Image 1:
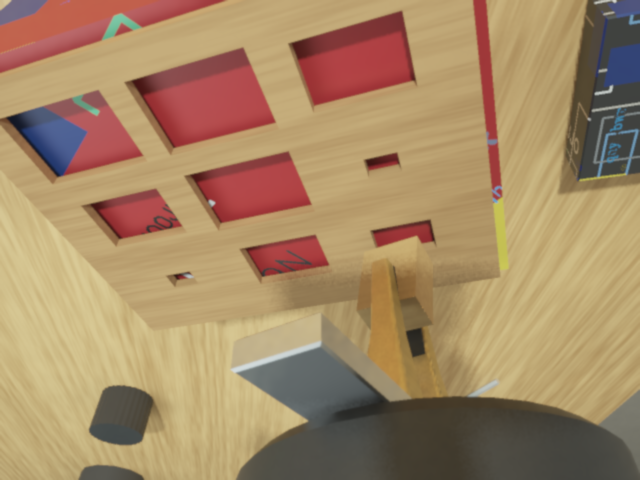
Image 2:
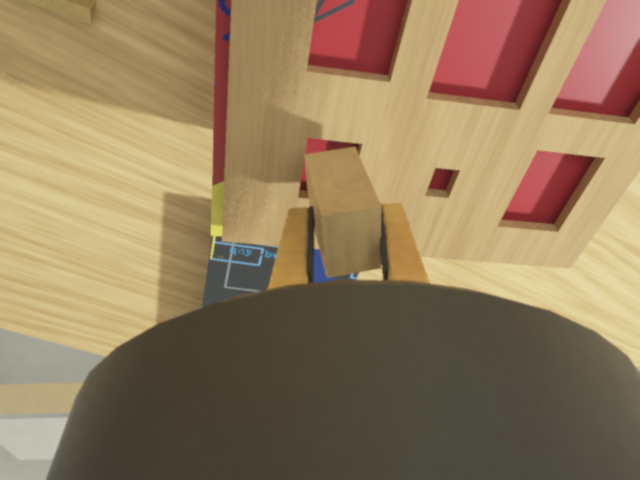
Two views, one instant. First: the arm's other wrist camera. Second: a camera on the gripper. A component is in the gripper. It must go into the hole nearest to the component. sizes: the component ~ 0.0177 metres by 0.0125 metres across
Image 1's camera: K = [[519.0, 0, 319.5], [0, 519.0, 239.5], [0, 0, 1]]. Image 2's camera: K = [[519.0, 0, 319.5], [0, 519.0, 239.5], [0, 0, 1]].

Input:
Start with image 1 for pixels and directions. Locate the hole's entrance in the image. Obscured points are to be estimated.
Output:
[403, 239]
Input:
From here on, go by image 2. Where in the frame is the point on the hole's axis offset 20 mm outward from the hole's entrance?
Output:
[334, 222]
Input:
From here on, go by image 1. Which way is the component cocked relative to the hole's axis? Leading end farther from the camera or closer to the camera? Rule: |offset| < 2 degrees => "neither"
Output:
Farther
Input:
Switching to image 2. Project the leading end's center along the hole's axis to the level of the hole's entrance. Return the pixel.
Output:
[330, 164]
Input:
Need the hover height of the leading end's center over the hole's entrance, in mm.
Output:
7 mm
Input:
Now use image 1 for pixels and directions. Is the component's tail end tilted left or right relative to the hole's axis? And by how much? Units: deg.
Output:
Left, 6 degrees
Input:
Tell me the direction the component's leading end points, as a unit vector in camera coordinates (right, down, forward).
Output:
[0.15, -0.66, 0.73]
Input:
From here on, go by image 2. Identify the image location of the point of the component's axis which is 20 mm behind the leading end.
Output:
[348, 231]
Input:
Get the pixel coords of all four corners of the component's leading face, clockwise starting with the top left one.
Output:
[303, 154], [355, 146], [357, 206], [310, 213]
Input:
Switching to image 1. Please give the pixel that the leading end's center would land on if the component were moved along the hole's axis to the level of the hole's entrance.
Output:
[397, 241]
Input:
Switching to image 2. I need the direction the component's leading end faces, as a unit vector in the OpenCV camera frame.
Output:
[-0.17, -0.63, 0.76]
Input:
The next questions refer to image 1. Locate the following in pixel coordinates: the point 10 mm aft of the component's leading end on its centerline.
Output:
[396, 280]
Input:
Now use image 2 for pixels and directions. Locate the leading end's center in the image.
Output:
[331, 181]
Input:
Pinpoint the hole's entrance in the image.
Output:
[328, 171]
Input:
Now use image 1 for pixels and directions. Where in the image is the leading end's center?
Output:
[398, 257]
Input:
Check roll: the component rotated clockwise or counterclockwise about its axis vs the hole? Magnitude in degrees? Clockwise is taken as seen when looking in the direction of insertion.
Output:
Counterclockwise, 13 degrees
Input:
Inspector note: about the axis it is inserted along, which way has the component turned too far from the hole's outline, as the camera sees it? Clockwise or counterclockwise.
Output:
counterclockwise
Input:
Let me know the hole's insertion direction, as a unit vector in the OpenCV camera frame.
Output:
[0.04, -0.72, 0.69]
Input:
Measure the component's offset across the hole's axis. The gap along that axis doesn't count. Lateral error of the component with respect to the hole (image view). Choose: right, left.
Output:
Left
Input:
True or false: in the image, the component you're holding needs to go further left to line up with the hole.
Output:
False
